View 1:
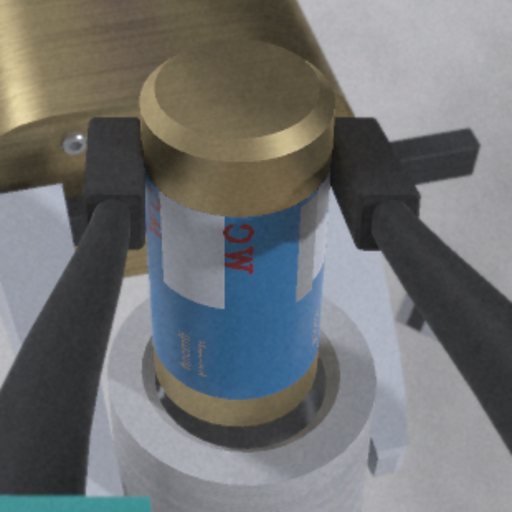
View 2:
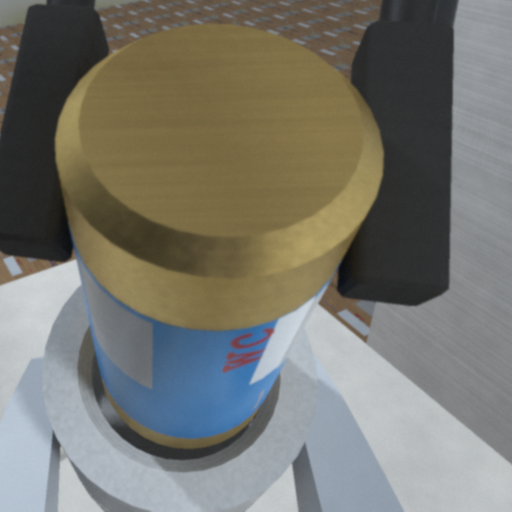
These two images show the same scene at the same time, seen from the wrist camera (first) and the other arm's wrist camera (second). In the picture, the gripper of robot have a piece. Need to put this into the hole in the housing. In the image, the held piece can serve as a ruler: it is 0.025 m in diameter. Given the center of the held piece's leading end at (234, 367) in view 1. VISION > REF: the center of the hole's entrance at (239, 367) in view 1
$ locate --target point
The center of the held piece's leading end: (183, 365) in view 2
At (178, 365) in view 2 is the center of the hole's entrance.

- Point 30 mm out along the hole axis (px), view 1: (241, 227)
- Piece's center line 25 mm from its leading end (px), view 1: (235, 252)
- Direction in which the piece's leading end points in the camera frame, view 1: [0.06, 0.81, 0.59]
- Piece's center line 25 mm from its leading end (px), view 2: (193, 293)
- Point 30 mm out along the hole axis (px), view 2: (189, 272)
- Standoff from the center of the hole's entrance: 0 mm
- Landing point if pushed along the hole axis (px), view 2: (183, 366)
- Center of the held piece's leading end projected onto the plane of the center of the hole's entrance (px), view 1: (234, 367)
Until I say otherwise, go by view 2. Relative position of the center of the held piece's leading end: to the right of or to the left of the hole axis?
Right
